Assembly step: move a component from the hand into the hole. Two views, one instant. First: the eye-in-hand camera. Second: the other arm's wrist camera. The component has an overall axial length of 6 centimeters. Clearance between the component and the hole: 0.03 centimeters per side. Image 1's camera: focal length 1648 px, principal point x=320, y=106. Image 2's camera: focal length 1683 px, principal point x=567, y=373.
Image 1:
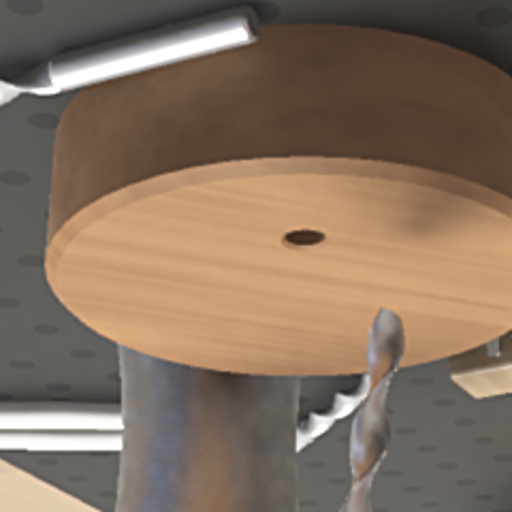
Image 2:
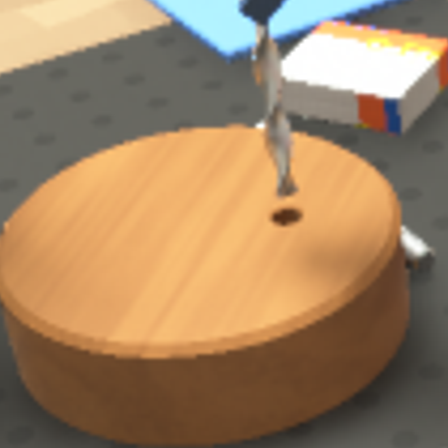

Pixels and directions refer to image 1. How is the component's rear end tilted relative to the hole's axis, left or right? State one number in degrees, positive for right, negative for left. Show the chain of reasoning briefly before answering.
Leading end at x=390, y=316
20 mm back along its center line: x=363, y=476
If it were straight, that would be at x=396, y=479
The difference has a component of 32.8 px left
At about 8.77 px/mm, that's 32.8 / 8.77 = 3.7 mm
Its rear end leans asin(3.7 / 20) = 11° that way, so its leading end points right
Answer: -11
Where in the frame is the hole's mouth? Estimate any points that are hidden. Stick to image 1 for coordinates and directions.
x=304, y=240
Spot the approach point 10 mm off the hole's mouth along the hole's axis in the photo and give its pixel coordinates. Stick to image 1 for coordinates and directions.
x=305, y=315
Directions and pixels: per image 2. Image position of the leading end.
x=286, y=194
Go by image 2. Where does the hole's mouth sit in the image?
x=286, y=215
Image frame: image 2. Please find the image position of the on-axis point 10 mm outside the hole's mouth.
x=278, y=164
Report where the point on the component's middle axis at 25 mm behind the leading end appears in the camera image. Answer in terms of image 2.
x=263, y=41
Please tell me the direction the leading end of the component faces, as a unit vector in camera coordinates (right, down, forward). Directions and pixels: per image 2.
[0.06, 0.88, 0.47]
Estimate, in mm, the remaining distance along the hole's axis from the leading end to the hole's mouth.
10.4 mm
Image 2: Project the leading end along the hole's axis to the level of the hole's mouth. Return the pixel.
x=294, y=248
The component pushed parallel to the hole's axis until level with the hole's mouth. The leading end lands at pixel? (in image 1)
x=388, y=237
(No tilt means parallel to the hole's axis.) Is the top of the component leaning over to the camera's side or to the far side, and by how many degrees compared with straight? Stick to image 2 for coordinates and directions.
To the far side, 11 degrees.
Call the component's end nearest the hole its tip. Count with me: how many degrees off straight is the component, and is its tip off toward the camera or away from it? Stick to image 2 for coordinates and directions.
11 degrees, toward the camera.
